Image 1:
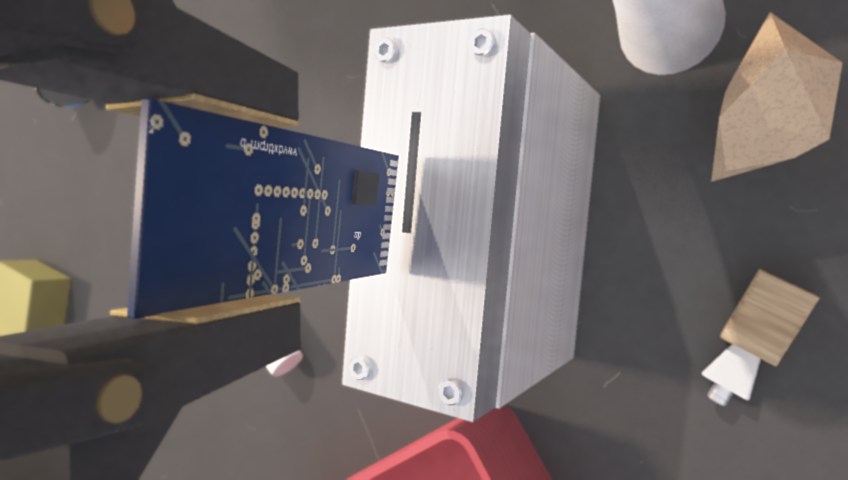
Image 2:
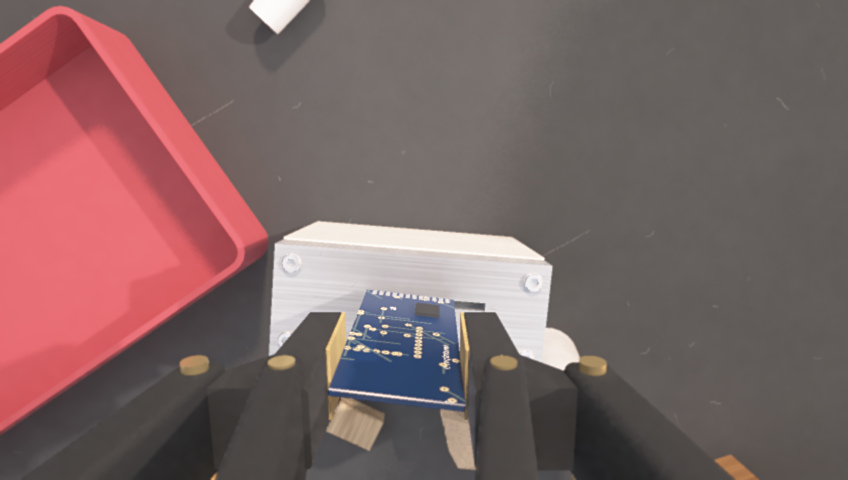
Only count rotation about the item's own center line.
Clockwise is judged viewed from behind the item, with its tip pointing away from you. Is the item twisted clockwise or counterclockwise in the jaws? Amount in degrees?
clockwise, 7 deg
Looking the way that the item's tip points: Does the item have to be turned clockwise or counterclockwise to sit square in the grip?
counterclockwise
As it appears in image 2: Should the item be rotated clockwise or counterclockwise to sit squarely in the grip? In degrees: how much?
counterclockwise, 7 deg
